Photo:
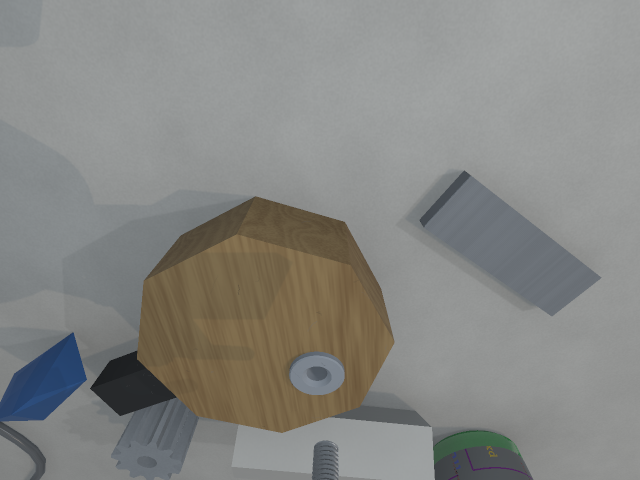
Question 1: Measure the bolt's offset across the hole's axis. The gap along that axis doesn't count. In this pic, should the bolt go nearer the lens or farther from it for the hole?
Farther
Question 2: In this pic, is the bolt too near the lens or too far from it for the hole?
Too near
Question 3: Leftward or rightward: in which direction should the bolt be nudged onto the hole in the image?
Leftward
